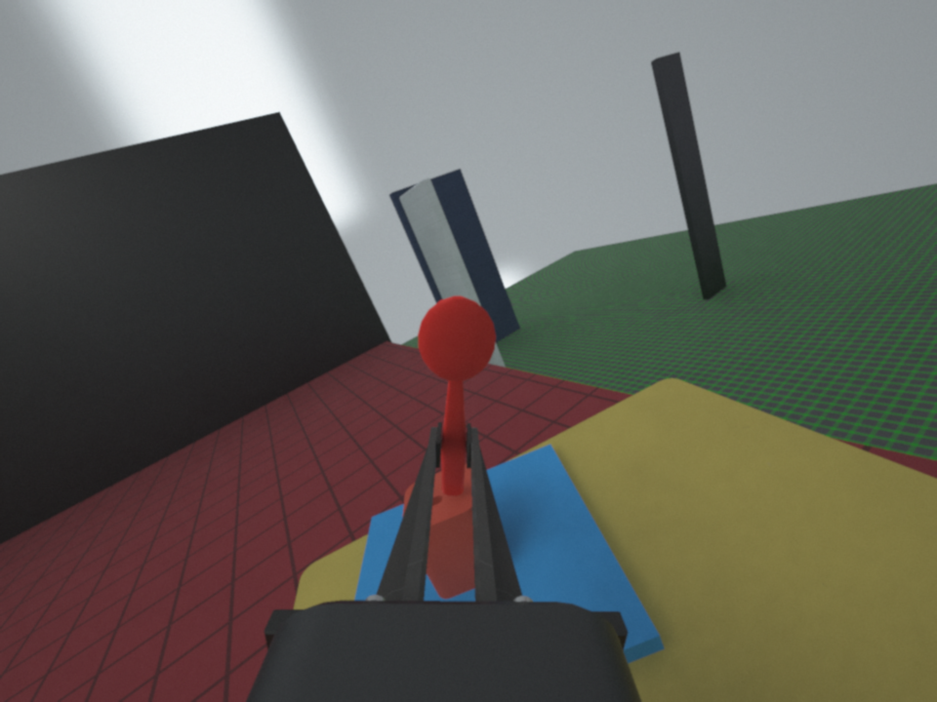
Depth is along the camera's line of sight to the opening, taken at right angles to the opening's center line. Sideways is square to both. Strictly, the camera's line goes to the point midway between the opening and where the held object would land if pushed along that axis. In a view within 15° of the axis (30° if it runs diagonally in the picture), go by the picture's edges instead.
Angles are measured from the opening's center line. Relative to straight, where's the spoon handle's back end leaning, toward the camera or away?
It's leaning toward the camera.

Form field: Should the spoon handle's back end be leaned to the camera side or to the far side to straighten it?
The back end should be leaned 34.4° to the far side.

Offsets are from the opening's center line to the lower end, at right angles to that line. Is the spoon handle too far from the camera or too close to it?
Too close to the camera, by 6.0 mm.

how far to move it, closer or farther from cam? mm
farther, 6.0 mm

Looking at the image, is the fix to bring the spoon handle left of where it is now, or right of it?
The fix is to bring it left.

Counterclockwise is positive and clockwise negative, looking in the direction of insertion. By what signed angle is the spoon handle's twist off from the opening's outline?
-10.3°

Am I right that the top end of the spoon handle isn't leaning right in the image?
No

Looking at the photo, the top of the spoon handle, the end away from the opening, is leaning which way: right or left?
right

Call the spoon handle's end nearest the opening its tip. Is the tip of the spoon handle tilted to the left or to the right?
The tip is tilted to the left.
